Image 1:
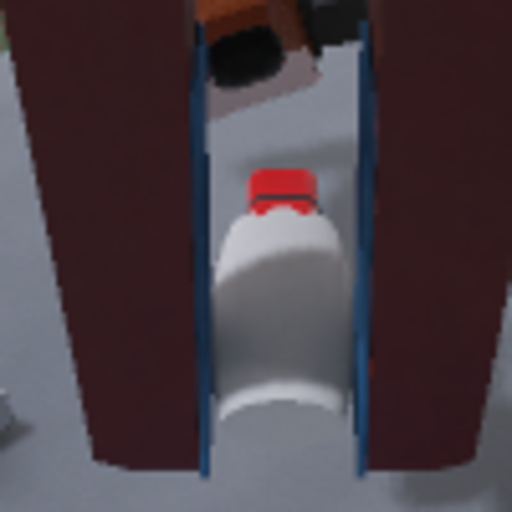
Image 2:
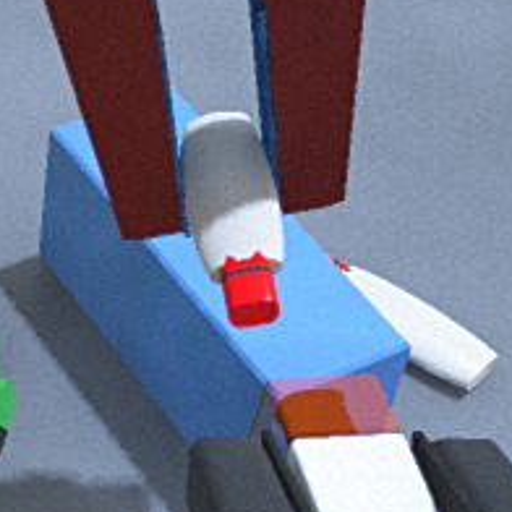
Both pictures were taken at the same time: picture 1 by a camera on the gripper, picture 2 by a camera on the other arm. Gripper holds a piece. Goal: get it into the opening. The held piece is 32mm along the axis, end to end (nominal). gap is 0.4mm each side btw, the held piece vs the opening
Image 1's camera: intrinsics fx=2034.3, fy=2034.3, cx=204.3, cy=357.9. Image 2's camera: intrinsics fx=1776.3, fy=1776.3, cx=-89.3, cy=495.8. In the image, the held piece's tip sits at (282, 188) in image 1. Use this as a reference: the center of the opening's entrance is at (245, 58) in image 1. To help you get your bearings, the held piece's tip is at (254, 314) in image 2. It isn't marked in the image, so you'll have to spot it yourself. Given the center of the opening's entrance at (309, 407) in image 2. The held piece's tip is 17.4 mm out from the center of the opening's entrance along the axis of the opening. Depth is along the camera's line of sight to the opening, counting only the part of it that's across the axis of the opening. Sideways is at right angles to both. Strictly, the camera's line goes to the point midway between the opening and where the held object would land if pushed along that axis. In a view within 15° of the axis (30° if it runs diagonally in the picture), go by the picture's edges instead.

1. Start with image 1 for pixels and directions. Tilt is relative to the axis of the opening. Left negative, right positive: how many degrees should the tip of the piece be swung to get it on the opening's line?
-8°

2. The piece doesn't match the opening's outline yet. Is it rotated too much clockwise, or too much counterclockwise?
It's rotated too much clockwise.

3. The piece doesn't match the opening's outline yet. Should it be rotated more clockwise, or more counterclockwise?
It should be rotated more counterclockwise.

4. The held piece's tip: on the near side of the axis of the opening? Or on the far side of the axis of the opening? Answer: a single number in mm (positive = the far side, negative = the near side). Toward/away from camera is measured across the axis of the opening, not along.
4

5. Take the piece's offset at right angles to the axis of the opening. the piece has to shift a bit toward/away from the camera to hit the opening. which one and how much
toward, 4 mm
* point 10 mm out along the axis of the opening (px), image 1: (259, 106)
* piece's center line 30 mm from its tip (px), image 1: (283, 406)
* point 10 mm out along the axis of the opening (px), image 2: (280, 336)
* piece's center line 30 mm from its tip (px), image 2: (218, 136)
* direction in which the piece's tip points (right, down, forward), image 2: [0.01, 0.75, -0.66]
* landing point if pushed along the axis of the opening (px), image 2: (302, 434)
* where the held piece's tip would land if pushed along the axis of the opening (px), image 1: (255, 97)

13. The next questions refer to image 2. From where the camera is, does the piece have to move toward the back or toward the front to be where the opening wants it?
front

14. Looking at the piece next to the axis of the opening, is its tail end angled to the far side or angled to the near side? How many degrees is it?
far side, 3°

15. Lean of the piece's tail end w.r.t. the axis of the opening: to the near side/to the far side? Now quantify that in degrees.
far side, 3°
